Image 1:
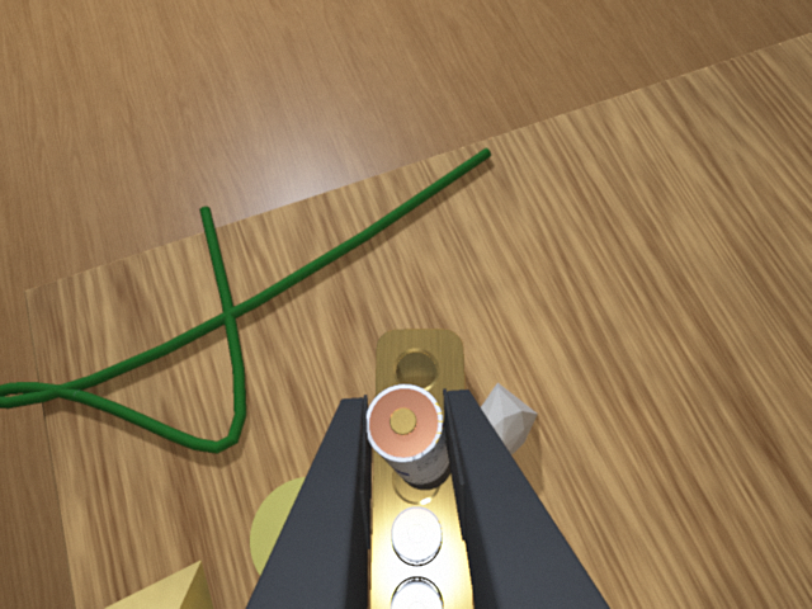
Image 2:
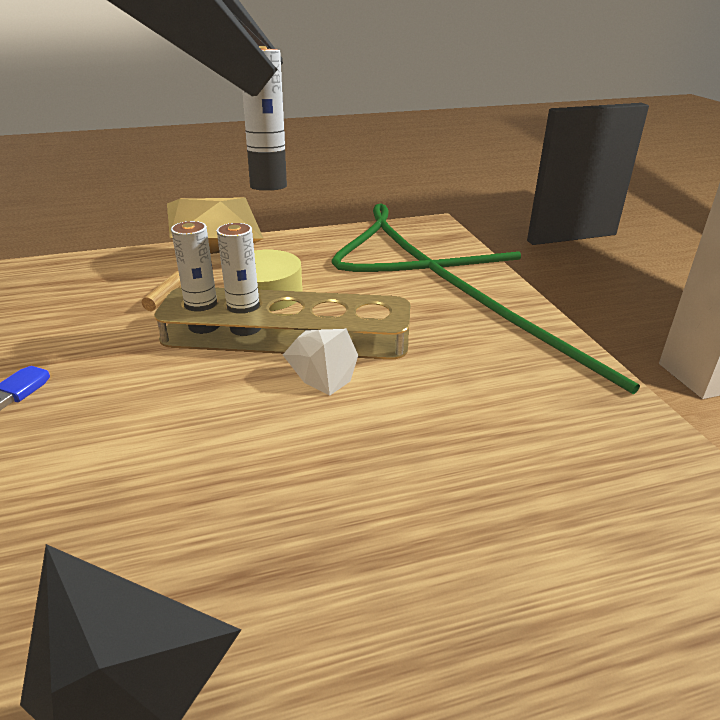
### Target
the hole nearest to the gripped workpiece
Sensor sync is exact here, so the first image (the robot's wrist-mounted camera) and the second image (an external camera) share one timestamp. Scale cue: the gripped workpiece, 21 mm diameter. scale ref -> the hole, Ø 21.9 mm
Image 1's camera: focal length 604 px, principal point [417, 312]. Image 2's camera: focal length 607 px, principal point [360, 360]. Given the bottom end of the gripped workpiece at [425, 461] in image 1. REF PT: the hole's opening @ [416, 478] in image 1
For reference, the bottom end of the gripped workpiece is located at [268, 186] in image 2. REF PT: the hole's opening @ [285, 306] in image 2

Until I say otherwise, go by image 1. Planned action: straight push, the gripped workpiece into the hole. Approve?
Not yet. Tilt the gripped workpiece's top 5 deg right, pivoting on its lower end. Shift the gripped workpiece 3.4 mm left and 4.2 mm toward the top of the picture. Then slide it straight in.
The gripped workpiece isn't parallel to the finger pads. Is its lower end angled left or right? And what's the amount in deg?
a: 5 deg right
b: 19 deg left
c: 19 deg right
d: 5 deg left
a
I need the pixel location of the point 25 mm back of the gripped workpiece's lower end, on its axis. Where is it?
[419, 450]
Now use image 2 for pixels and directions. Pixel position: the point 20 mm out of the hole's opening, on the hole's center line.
[283, 278]
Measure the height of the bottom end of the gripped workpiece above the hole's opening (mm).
79.4
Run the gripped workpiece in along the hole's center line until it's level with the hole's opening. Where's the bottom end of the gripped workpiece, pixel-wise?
[278, 308]
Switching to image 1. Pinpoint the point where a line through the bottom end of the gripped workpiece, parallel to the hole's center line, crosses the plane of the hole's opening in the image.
[423, 487]
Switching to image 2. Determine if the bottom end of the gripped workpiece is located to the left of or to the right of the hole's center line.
Left
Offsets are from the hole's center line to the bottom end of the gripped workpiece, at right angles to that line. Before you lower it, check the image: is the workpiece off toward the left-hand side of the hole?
Yes
